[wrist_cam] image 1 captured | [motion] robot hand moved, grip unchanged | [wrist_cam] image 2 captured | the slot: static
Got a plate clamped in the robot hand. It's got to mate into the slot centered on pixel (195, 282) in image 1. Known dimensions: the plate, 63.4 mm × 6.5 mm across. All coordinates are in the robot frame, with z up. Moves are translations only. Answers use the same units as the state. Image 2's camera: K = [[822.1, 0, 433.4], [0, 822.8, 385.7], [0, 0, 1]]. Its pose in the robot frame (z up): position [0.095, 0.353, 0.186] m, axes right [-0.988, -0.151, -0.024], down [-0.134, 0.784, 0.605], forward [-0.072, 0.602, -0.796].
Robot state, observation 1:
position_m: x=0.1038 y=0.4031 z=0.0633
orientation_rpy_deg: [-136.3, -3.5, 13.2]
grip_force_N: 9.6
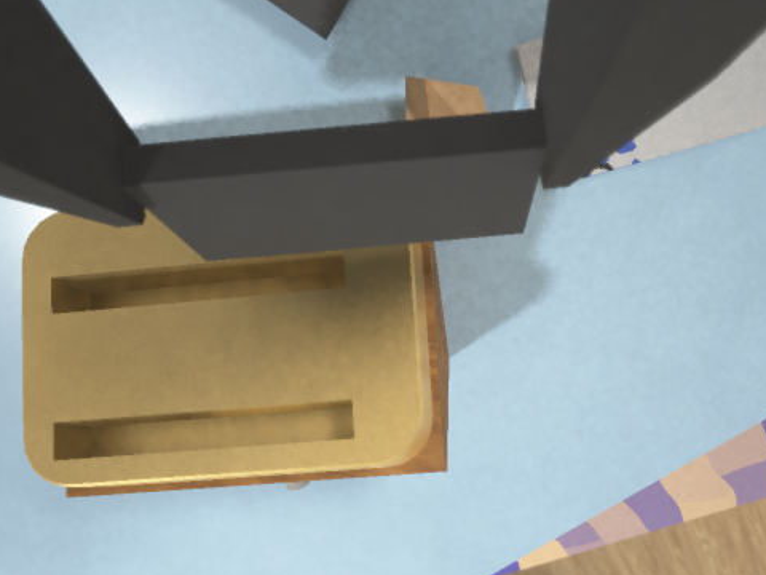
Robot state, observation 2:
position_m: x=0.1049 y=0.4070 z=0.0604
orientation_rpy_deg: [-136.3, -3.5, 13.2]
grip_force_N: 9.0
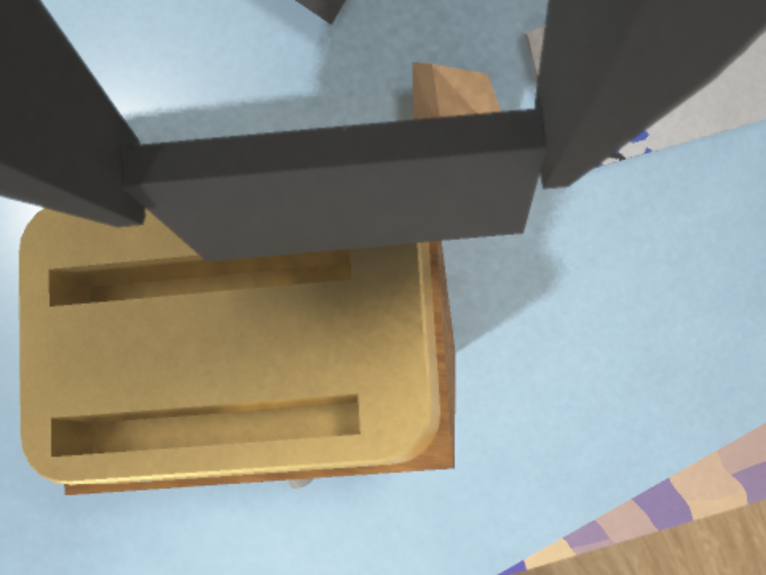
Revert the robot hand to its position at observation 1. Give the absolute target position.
x=0.1038 y=0.4031 z=0.0633
